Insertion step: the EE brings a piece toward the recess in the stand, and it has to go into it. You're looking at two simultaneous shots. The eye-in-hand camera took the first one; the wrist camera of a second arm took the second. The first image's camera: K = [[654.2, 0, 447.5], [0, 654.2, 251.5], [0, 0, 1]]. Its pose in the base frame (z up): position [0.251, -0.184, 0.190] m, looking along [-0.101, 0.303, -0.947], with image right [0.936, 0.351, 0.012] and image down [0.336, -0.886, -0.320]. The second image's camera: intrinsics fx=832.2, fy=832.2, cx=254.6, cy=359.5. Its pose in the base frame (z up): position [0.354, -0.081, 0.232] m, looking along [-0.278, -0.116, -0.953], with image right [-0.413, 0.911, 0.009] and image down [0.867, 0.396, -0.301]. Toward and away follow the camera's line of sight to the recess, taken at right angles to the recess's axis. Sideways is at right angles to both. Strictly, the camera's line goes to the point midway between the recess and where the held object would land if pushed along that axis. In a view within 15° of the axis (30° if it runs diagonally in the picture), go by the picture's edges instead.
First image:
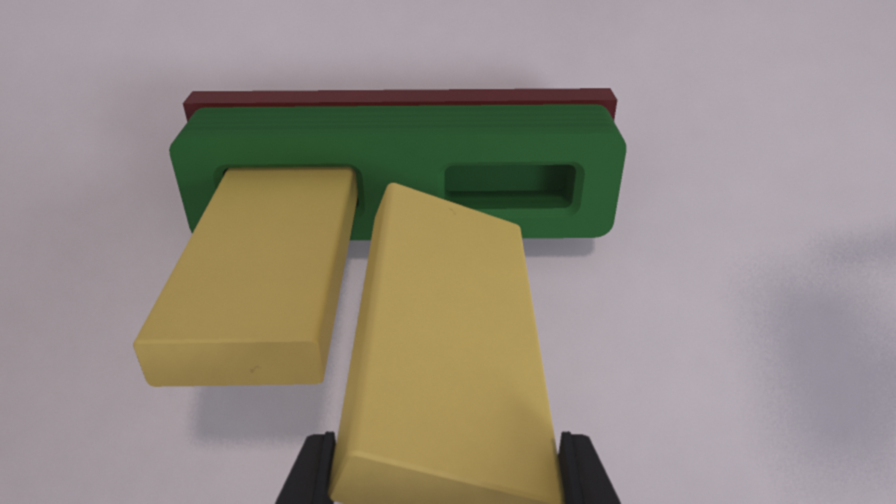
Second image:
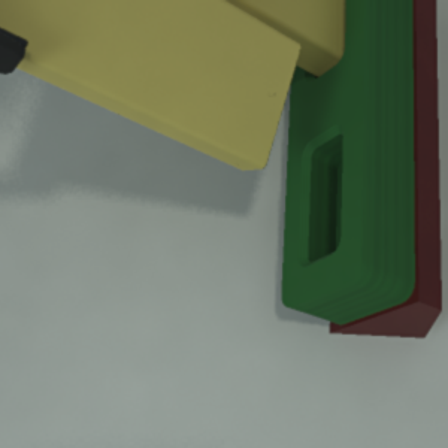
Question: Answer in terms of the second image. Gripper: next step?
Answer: Turn the piece 21 deg counterclockwise, as seen from its tail end. Move the piece 15.3 mm down in the image and 8.8 mm toward the camera. Then guide it straight in.

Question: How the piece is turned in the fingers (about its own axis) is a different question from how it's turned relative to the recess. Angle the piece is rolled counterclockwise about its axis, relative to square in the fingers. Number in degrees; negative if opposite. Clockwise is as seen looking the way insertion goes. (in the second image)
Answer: -21

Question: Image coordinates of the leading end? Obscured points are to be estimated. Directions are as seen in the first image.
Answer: [447, 223]

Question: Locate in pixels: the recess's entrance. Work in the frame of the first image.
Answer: [510, 191]

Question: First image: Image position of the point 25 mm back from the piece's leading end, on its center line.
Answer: [447, 285]

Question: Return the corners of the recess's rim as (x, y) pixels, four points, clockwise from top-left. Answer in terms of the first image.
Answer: [444, 169], [578, 167], [572, 211], [444, 213]

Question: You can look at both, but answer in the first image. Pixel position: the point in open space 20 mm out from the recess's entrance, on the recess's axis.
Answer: [518, 230]

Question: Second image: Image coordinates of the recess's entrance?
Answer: [320, 195]

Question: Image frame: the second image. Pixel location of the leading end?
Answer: [271, 109]

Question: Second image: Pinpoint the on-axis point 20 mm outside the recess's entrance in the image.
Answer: [263, 170]

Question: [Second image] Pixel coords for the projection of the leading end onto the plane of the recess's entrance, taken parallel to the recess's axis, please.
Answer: [328, 136]

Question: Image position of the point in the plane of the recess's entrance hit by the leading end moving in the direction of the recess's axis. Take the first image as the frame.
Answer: [446, 183]
